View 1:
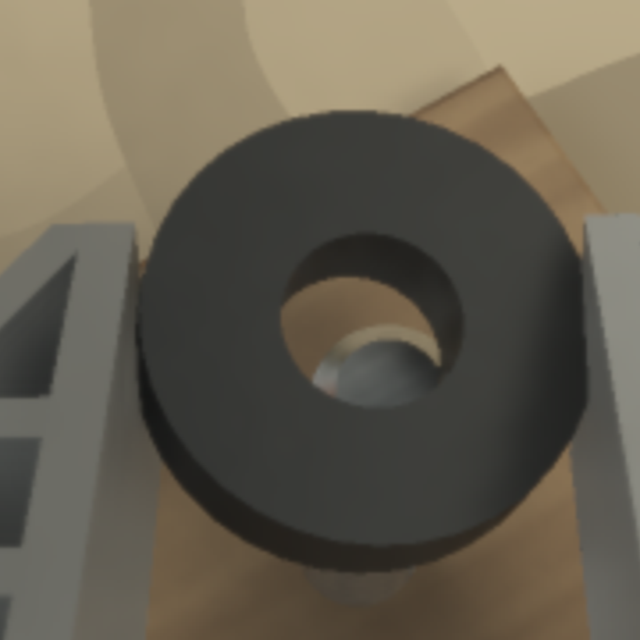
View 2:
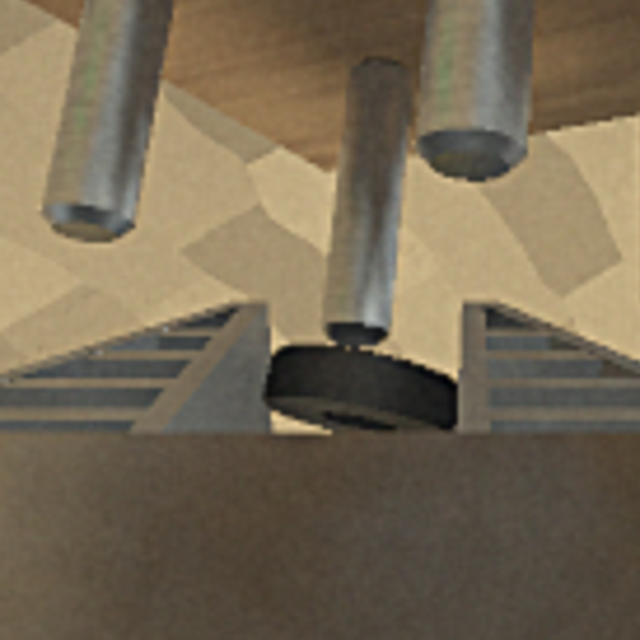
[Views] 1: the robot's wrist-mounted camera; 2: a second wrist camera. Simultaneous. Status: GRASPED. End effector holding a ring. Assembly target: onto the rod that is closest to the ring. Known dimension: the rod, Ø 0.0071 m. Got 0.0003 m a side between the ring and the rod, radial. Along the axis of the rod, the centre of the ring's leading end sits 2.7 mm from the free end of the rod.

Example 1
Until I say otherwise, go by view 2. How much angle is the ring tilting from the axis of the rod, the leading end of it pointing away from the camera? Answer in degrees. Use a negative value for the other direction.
-1
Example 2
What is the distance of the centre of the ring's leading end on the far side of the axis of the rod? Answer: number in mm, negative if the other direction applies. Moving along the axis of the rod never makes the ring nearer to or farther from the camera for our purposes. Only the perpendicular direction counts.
+0.4
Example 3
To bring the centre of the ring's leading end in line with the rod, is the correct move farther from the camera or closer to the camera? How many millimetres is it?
0.4 mm closer
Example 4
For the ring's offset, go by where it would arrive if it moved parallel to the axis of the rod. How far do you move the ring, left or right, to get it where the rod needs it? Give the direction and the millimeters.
1.8 mm left
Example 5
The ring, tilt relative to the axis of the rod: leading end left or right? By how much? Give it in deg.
7° right
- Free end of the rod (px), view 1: (390, 390)
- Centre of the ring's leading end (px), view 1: (353, 359)
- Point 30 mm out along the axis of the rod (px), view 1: (452, 92)
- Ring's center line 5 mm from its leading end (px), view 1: (373, 319)
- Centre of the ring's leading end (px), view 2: (370, 371)
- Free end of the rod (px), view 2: (354, 341)
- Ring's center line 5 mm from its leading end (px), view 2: (359, 421)
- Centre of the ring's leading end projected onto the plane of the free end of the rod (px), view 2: (372, 344)
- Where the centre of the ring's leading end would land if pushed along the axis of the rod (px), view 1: (350, 379)
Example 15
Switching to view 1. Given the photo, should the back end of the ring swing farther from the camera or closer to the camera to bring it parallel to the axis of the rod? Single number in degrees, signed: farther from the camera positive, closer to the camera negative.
-2
